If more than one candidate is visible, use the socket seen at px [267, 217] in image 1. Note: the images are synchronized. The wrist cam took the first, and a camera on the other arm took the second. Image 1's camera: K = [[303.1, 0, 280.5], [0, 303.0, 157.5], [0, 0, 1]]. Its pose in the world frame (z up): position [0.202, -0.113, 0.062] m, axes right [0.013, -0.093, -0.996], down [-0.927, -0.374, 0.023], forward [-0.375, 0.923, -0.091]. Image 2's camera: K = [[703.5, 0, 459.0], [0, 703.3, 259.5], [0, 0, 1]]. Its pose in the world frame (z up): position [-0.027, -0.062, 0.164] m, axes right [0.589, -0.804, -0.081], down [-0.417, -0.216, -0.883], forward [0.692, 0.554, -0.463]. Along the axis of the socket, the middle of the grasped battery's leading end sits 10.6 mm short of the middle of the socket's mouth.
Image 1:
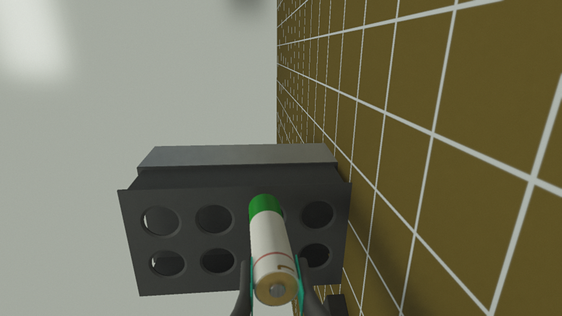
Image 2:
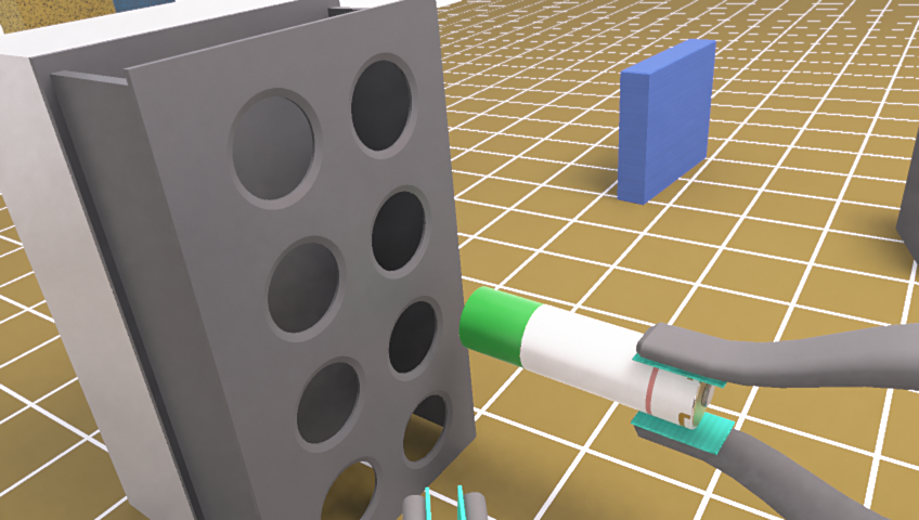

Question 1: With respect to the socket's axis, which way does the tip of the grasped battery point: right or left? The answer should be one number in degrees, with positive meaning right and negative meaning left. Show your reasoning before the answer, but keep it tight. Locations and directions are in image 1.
Tip at (264,207)
50 mm back along its center line: (273,263)
If it were straight, that would be at (268,266)
The difference has a component of 4.5 px right
At about 2.28 px/mm, that's 4.5 / 2.28 = 2.0 mm
Its tail end leans asin(2.0 / 50) = 2° that way, so its tip points left
Answer: -2
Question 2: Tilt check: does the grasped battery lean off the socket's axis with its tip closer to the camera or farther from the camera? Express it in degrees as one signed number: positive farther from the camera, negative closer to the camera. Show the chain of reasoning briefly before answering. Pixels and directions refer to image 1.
If it were straight, the grasped battery would be seen about 31° from end-on
It's seen about 30° from end-on
Its tail end leans 31 - 30 = 1° closer to the camera, so its tip points farther from the camera
Answer: 1
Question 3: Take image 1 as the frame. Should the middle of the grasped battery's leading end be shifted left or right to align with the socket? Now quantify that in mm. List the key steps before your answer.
Tip at (264,207), socket at (267,217)
Gap along the axis ≈ 10.6 mm
Pushed straight in, it lands at (263,198)
Its miss has a component of 2.1 px left
Scale that way ≈ 1.58 px/mm
Offset = 2.1 / 1.58 = 1.3 mm
Answer: 1.3 mm right
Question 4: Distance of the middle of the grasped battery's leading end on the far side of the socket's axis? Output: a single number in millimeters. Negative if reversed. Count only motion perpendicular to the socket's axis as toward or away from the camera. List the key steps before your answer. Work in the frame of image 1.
Image 1: tip at (264,207), socket at (267,217)
Image 2: tip at (476,317), socket at (416,338)
Let g be the gap along the axis, d the offset away from image 1's camera, and s the offset to the right in image 1
s ≈ -1.3 mm
In image 1 it looks -6.3 mm out along the axis: 0.55 g + 0.84 d + 0.01 s = -6.3
In image 2 it looks 14.0 mm out along the axis: 0.82 g - 0.4 d + 0.42 s = 14.0
Solving: g = 10.7 mm, d = -14.5 mm
Answer: -14.5
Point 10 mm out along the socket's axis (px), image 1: (268,227)
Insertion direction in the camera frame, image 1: [-0.09, -0.37, 0.92]
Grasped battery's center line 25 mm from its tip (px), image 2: (554,343)
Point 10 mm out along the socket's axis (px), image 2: (444,348)
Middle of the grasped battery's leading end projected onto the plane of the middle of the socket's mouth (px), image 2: (446,307)
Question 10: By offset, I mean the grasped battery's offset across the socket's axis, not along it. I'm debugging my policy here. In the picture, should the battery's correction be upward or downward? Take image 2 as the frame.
Downward
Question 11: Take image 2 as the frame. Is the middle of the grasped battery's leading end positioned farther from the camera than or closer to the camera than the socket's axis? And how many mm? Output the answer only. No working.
9.5 mm farther
